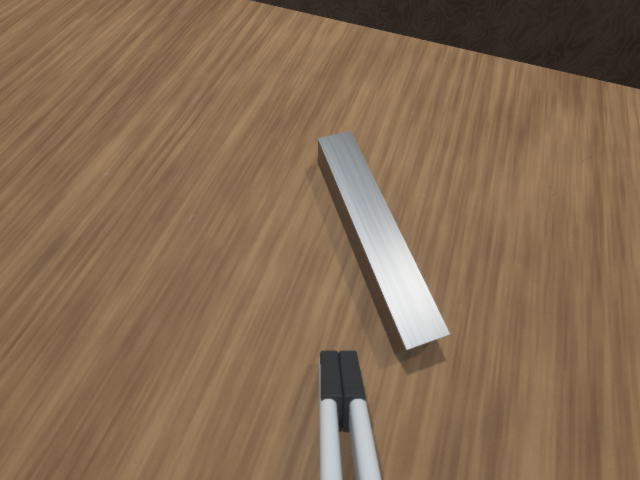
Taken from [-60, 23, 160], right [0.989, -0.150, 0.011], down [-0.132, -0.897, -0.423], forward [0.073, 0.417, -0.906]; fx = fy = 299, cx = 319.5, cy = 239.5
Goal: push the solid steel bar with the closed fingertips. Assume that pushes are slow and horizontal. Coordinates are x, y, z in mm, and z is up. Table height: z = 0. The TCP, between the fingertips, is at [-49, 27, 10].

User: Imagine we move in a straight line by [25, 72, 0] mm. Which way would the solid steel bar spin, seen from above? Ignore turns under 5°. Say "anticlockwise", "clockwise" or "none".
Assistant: none

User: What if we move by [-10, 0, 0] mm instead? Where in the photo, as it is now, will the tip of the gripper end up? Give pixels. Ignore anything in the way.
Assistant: [317, 369]

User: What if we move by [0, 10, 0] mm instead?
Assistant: [334, 343]

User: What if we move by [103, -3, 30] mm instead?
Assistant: [604, 330]
